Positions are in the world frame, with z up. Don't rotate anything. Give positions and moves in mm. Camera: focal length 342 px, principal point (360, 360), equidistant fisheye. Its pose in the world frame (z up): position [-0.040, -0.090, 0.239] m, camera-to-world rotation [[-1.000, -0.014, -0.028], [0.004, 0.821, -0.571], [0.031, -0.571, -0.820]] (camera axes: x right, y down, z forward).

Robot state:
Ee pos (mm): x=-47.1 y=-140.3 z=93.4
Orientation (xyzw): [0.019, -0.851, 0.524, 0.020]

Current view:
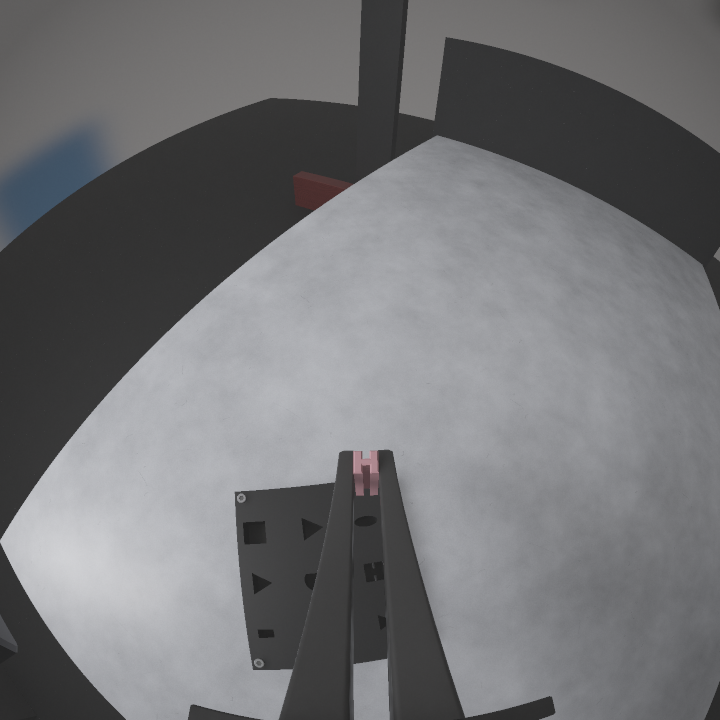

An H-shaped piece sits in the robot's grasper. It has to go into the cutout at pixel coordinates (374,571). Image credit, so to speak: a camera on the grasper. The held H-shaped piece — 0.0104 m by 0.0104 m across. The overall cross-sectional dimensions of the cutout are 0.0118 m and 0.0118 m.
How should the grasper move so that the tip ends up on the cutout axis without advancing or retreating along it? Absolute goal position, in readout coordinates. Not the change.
x=-54.6 y=-97.2 z=93.4
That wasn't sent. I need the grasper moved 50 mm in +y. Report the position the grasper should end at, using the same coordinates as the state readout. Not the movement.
x=-47.1 y=-90.3 z=93.4
